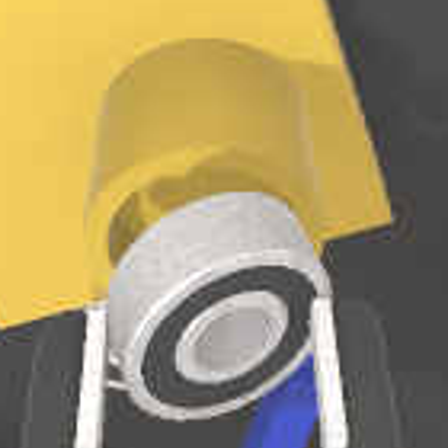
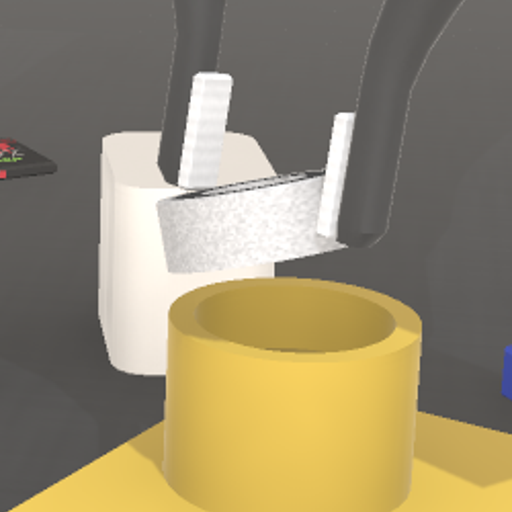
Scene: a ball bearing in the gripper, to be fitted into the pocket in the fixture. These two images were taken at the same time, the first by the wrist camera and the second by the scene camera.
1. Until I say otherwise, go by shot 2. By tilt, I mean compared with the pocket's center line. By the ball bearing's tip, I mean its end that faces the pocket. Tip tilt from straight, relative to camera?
13° toward the camera.

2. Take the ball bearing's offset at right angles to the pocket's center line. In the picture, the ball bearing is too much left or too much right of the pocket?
Too much left

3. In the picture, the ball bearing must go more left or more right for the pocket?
More right

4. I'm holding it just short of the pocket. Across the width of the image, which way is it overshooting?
To the left.

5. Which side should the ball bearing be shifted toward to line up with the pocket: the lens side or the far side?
the far side

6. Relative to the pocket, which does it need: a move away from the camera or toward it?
away

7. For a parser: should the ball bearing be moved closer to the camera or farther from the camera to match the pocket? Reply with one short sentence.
It should be moved farther from the camera.

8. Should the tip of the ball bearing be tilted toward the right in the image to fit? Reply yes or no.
no

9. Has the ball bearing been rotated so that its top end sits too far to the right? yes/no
no
